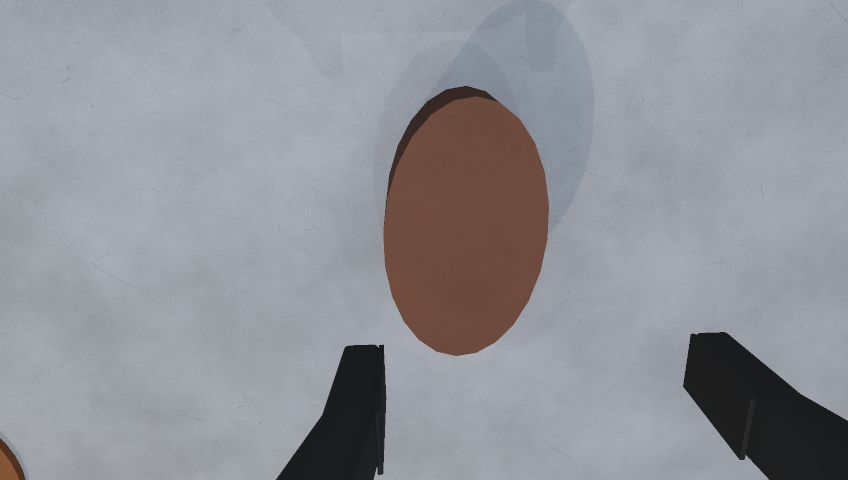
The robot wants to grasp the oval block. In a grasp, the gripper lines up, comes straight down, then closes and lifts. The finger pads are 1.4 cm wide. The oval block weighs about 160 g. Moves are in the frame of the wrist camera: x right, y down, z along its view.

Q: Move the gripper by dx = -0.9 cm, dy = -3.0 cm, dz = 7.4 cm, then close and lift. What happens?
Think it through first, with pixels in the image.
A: Open fingertips: (372, 238) and (566, 232)
Their height above the table: 4.7 cm
Way in: clear.
Between the pads: nothing. They close 1.1 cm short of it.
Answer: The fingers miss it, and close on air.
